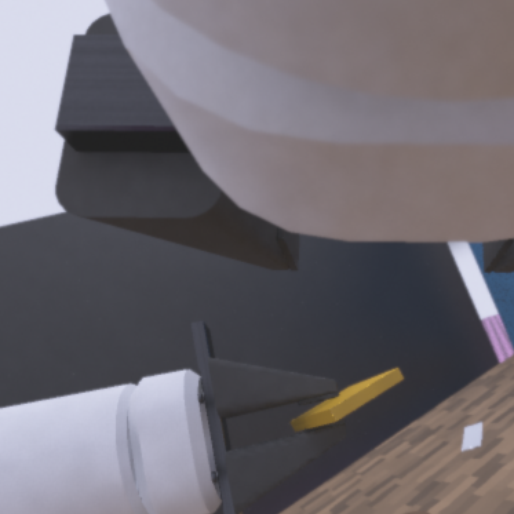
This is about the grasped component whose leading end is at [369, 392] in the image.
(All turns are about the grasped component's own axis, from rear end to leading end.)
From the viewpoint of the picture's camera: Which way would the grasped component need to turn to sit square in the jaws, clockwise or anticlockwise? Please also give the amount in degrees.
clockwise, 17°

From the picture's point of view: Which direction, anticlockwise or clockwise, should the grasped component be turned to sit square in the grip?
clockwise

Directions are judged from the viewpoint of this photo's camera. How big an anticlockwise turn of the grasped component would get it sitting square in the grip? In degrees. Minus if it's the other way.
-17
